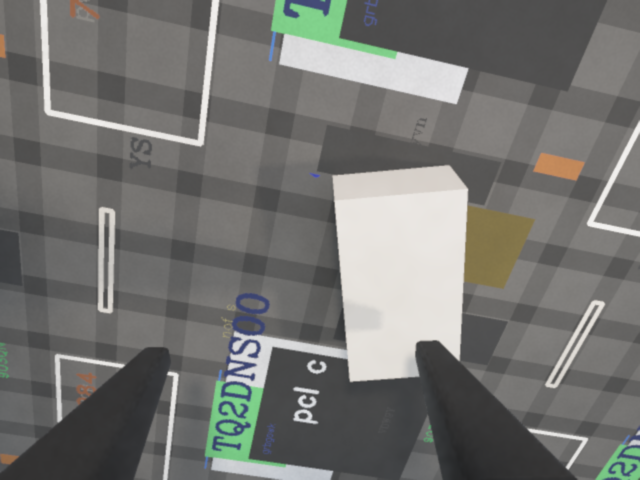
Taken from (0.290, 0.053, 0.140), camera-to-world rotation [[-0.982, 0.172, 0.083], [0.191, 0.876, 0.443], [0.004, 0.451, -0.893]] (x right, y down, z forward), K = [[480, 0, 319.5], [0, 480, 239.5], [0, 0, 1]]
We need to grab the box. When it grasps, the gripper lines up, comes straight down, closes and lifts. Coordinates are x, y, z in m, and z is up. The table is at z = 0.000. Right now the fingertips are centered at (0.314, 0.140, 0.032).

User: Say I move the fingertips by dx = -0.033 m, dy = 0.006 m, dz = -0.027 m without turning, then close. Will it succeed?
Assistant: Yes.

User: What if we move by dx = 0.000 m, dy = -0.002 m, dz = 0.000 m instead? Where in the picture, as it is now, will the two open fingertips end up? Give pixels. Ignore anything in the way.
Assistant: (168, 351) and (414, 345)
